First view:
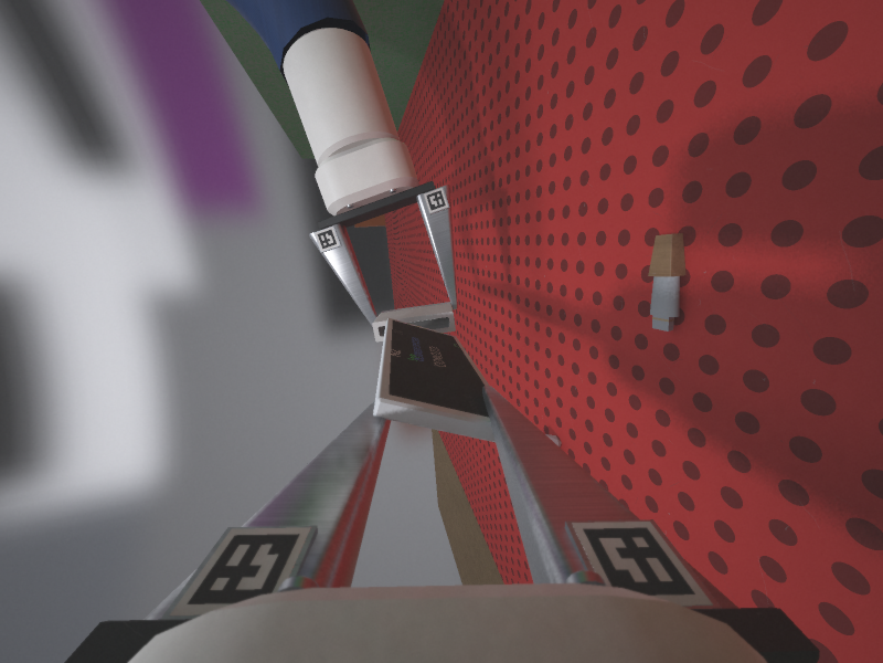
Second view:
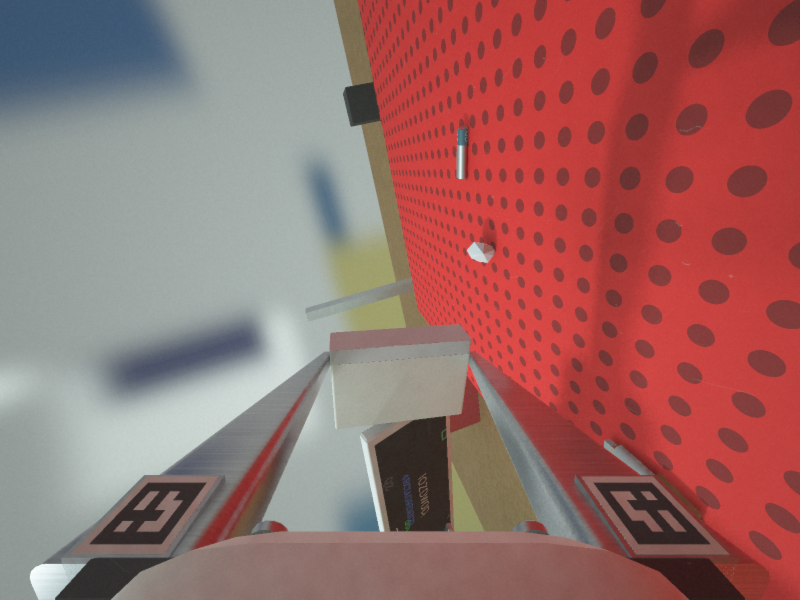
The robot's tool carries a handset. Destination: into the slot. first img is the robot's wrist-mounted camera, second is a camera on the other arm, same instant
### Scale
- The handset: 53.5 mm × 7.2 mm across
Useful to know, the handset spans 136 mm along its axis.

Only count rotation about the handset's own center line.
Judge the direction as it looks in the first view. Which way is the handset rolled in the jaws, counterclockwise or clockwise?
clockwise
